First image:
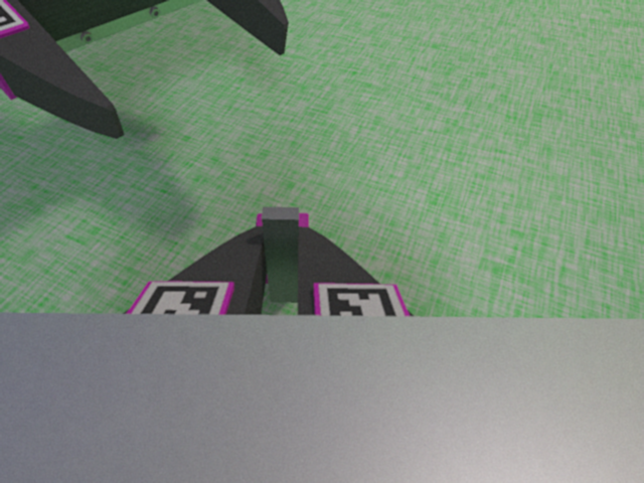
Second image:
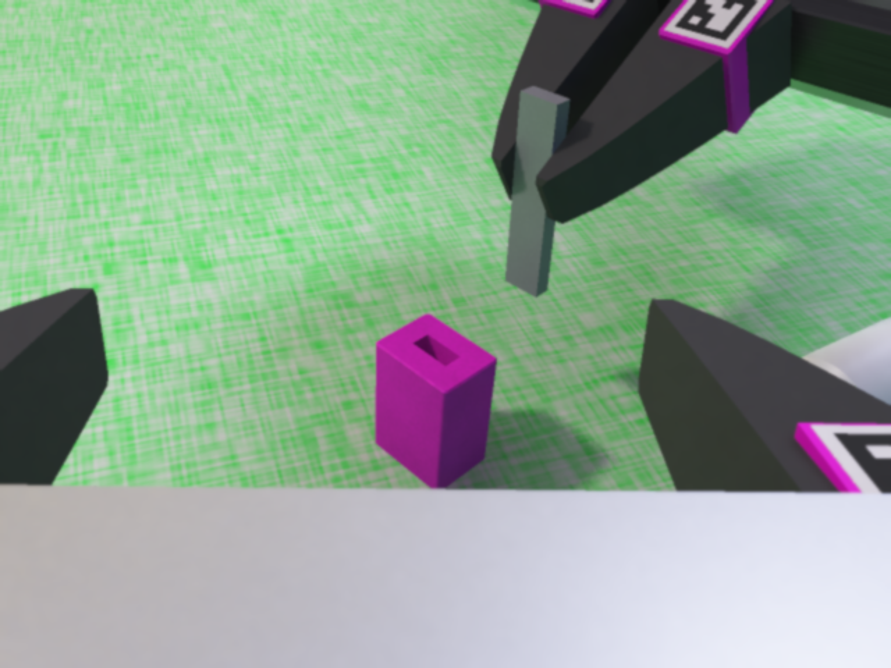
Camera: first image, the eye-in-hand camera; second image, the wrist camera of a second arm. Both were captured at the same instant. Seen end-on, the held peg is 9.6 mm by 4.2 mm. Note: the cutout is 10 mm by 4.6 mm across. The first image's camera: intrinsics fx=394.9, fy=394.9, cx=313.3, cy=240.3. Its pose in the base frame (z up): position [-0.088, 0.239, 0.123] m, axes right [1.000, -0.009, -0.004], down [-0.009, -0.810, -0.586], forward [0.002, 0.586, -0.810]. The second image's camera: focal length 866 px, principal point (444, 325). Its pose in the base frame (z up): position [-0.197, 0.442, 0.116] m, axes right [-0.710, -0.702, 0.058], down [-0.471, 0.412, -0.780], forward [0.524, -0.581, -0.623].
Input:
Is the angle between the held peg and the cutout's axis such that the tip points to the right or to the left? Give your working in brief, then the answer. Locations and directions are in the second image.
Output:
Tip at (526, 285)
30 mm back along its center line: (537, 170)
If it were straight, that would be at (542, 172)
The difference has a component of 4.8 px to the left
At about 4.66 px/mm, that's 4.8 / 4.66 = 1.0 mm
Its top leans asin(1.0 / 30) = 2° that way, so its tip points to the right
So: right

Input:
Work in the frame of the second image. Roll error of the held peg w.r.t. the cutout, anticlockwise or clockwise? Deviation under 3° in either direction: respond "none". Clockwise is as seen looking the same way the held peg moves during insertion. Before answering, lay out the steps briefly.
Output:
Across its tip, its midline runs from (510, 277) to (541, 294)
Matched to the cutout, that would run from (510, 277) to (541, 294)
So it's rolled about 0°
So: none

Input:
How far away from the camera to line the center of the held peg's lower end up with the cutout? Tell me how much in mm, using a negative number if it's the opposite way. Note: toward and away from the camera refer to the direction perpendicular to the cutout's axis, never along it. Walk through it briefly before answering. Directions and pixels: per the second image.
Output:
The second image: tip at (526, 285), cutout at (436, 349)
The first image: tip at (284, 297), cutout at (282, 227)
Let g be the gap along the axis, d the offset away from the second image's camera, and s the offset to the right in the second image
s ≈ 18.5 mm
In the second image it looks 16.6 mm out along the axis: 0.76 g + 0.64 d - 0.04 s = 16.6
In the first image it looks -24.7 mm out along the axis: 0.62 g - 0.67 d - 0.41 s = -24.7
Solving: g = 0.7 mm, d = 26.2 mm
So: -26.2

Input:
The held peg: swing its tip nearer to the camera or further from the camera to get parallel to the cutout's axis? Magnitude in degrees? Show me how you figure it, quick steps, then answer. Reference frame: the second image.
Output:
If it were straight, the held peg would be seen about 55° from end-on
It's seen about 56° from end-on
Its top leans 56 - 55 = 1° further from the camera, so its tip points nearer to the camera
So: further, 1°

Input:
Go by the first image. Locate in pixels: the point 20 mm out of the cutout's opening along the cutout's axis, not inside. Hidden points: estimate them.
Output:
(278, 194)

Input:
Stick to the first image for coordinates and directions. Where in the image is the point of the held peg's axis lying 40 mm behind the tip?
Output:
(281, 229)

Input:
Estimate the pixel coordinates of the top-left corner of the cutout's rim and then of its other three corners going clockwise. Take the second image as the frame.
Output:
(412, 343), (427, 334), (460, 356), (445, 366)

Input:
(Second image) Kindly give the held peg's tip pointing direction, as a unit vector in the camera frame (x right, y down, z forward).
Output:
[-0.03, 0.80, 0.60]

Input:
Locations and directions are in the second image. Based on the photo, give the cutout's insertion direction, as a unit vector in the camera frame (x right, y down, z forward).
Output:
[-0.06, 0.78, 0.62]

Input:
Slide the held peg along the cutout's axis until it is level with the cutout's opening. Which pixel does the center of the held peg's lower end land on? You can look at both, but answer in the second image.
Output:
(525, 288)

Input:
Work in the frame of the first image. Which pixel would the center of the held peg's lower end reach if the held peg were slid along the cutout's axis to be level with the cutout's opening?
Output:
(284, 298)
